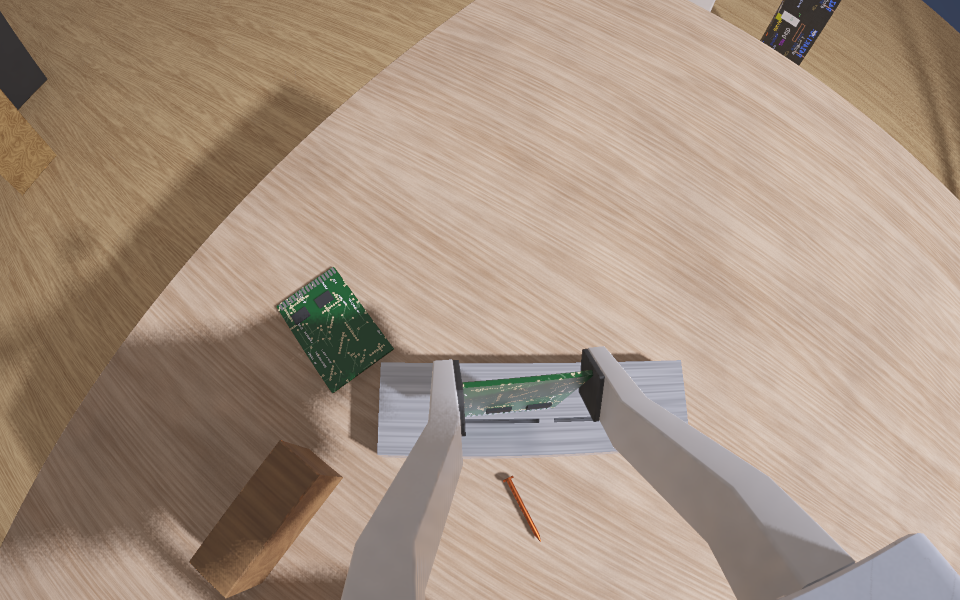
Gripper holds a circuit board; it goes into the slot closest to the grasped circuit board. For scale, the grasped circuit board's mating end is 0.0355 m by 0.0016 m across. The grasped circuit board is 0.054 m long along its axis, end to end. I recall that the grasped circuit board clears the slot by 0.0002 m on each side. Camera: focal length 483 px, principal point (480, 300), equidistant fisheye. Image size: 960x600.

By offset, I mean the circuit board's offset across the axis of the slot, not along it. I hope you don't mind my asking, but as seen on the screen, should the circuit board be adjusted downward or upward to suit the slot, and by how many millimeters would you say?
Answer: Downward, 1 mm
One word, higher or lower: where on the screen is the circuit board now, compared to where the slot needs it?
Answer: higher
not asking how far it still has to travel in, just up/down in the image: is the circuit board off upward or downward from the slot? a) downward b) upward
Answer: b
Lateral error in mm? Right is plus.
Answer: 2 mm
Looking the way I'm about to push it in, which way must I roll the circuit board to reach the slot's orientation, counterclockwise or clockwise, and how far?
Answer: Clockwise, 5°.
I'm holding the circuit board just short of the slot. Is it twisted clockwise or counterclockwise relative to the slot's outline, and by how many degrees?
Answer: Counterclockwise, 5 degrees.
